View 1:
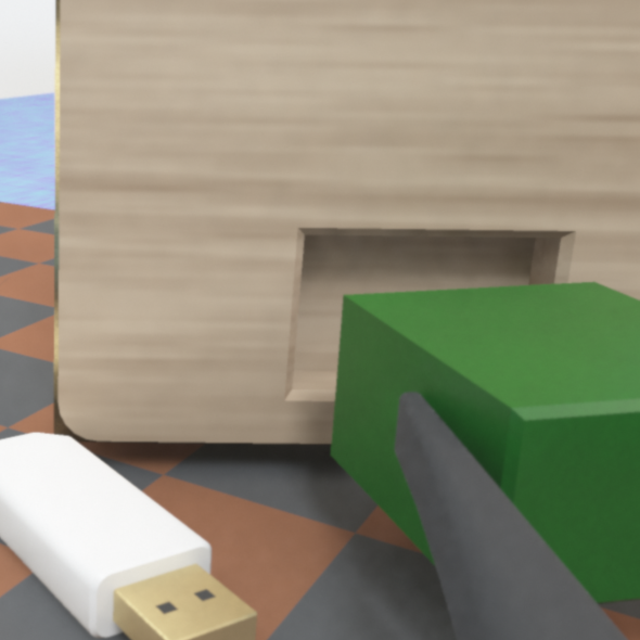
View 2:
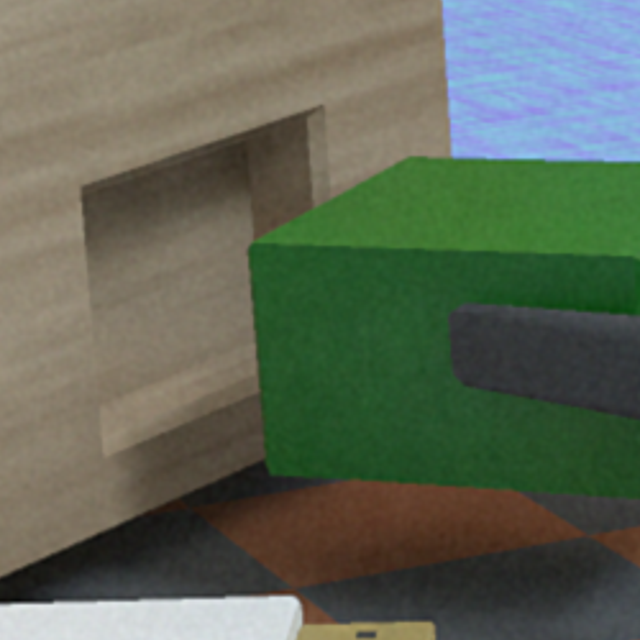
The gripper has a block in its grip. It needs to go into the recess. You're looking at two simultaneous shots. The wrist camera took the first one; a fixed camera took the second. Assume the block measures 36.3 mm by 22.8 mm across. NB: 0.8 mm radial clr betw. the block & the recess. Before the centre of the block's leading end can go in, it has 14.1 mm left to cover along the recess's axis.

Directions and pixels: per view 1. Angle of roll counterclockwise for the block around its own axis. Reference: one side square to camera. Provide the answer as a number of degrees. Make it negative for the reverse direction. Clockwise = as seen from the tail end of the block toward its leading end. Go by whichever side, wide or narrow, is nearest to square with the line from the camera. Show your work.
Across its leading end, its midline runs from (450, 436) to (467, 292)
Square to the camera, that would run from (413, 427) to (505, 303)
So it's rolled about 34° counterclockwise
Final answer: 34
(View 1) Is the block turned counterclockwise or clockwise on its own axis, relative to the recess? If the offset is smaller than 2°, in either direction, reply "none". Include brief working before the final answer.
Across its leading end, its midline runs from (450, 436) to (467, 292)
Matched to the recess, that would run from (449, 436) to (468, 292)
So it's rolled about 1° counterclockwise
Final answer: none
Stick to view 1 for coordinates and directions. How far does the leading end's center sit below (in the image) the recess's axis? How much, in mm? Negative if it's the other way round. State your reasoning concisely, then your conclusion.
Leading end at (458, 366), recess at (426, 318)
Gap along the axis ≈ 14.1 mm
Pushed straight in, it lands at (425, 333)
Its miss has a component of 15.1 px down in the image
Scale that way ≈ 6.35 px/mm
Offset = 15.1 / 6.35 = 2.4 mm
Final answer: 2.4
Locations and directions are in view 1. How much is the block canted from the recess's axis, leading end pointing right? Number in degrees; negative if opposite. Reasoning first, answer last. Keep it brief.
Leading end at (458, 366)
30 mm back along its center line: (602, 461)
If it were straight, that would be at (556, 463)
The difference has a component of 47.6 px right
At about 9.17 px/mm, that's 47.6 / 9.17 = 5.2 mm
Its tail end leans asin(5.2 / 30) = 10° that way, so its leading end points left
Final answer: -10
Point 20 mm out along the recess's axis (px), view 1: (476, 364)
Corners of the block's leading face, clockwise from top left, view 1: (346, 299), (583, 286), (561, 427), (334, 445)
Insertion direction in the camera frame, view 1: [0.00, -0.30, 0.95]
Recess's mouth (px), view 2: (217, 275)
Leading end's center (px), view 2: (333, 309)
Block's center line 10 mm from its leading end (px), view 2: (425, 313)
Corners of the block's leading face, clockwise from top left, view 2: (247, 249), (397, 167), (412, 364), (265, 461)
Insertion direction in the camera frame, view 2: [-0.77, -0.07, 0.63]
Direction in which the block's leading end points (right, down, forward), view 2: [-0.87, -0.03, 0.49]
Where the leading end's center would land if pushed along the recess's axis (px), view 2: (219, 298)
